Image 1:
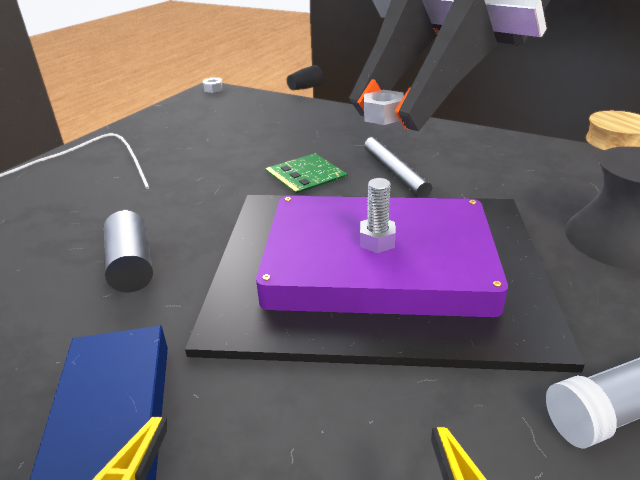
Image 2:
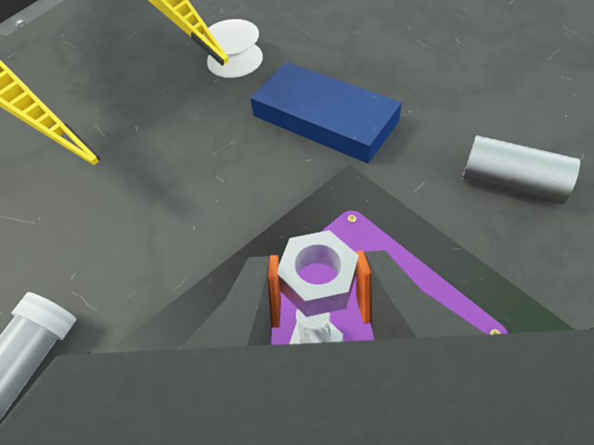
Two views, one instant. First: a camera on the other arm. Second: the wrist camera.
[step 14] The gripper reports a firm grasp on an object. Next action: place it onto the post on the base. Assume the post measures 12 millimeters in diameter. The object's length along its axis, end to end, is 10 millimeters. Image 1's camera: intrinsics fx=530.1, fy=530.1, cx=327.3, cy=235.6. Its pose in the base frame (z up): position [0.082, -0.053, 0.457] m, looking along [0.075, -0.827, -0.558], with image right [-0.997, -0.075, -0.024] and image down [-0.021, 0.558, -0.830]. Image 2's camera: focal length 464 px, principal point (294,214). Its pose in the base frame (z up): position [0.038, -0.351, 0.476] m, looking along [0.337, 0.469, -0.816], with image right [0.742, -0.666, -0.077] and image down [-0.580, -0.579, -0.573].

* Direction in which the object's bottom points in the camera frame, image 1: [0.07, 0.83, 0.55]
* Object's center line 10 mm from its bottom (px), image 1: (383,97)
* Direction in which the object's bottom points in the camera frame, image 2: [0.05, 0.59, 0.80]

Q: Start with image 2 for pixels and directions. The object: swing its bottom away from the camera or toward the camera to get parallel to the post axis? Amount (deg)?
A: Away, 1 degree
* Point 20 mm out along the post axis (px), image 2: (309,287)

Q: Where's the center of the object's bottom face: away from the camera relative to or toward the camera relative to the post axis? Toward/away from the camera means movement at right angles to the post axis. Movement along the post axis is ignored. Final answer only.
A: Toward

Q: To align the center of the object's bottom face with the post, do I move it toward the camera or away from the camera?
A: Away
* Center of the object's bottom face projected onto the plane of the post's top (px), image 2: (321,327)
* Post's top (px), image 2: (312,313)
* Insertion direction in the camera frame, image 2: [0.08, 0.57, 0.82]
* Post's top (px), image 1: (379,182)

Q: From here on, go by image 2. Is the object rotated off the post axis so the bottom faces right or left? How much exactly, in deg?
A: Left, 2 degrees

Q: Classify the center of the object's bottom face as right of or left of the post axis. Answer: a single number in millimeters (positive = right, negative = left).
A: +3

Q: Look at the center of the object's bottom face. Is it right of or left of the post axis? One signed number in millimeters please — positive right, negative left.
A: +3
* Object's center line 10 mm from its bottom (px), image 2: (317,264)
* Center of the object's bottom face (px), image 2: (317,282)
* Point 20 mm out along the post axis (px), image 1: (380,147)
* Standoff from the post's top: 34 mm
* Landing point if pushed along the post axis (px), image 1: (381,177)
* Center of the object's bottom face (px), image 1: (384,117)
